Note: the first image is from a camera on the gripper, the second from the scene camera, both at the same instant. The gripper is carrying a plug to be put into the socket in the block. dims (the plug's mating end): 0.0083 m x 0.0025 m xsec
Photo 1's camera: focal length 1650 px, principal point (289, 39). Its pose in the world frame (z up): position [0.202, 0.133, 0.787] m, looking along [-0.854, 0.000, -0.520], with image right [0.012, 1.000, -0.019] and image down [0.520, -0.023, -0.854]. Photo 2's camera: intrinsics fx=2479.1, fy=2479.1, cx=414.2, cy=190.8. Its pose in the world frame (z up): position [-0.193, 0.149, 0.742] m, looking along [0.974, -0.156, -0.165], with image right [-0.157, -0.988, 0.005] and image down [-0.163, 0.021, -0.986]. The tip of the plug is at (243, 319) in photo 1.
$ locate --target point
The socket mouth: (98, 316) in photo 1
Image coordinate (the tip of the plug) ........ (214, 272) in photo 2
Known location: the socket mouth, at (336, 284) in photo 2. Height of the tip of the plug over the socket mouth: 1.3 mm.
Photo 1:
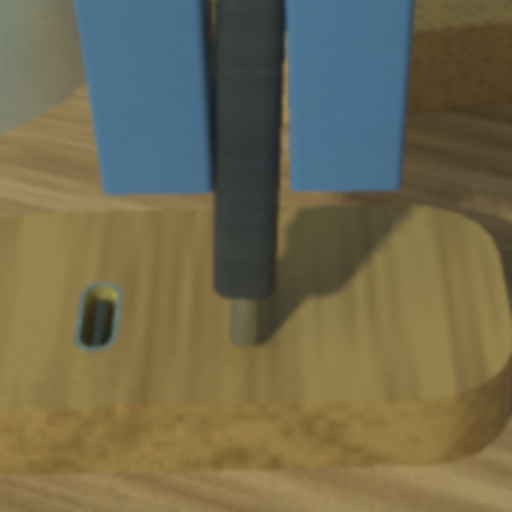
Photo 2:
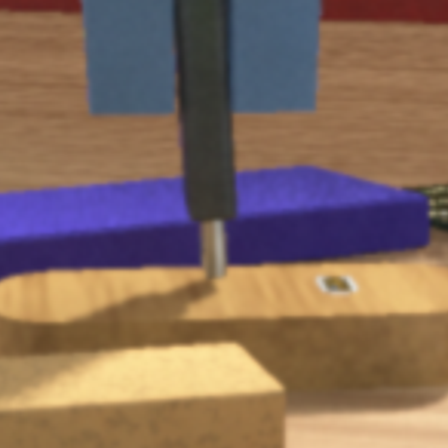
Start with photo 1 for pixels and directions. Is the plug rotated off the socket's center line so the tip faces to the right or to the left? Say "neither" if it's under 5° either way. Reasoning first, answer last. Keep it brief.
Tip at (243, 319)
30 mm back along its center line: (250, 40)
If it were straight, that would be at (231, 42)
The difference has a component of 19.1 px to the right
At about 12.03 px/mm, that's 19.1 / 12.03 = 1.6 mm
Its back end leans asin(1.6 / 30) = 3° that way, so its tip points to the left
So: neither
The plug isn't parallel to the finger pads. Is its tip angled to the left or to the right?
left
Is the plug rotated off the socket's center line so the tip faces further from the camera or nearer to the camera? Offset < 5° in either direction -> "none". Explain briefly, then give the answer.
If it were straight, the plug would be seen about 49° from end-on
It's seen about 50° from end-on
Its back end leans 50 - 49 = 1° further from the camera, so its tip points nearer to the camera
So: none
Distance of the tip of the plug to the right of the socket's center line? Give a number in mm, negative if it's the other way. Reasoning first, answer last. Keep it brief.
Tip at (243, 319), socket at (98, 316)
Gap along the axis ≈ 1.3 mm
Pushed straight in, it lands at (244, 329)
Its miss has a component of 144.6 px to the right
Scale that way ≈ 10.74 px/mm
Offset = 144.6 / 10.74 = 13.5 mm
So: 13.5
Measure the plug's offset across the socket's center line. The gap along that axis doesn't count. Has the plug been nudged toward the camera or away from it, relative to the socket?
Toward it
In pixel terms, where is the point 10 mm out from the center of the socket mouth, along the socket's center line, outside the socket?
(89, 231)
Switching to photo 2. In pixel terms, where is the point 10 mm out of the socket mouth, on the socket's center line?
(336, 198)
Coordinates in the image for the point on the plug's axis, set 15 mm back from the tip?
(206, 142)
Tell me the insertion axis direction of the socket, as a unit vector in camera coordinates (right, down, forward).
[-0.01, 0.99, 0.16]
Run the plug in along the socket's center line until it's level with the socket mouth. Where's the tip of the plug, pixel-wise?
(214, 283)
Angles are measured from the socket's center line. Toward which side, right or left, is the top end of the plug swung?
left
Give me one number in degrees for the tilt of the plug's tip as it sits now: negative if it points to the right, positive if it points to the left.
-3°
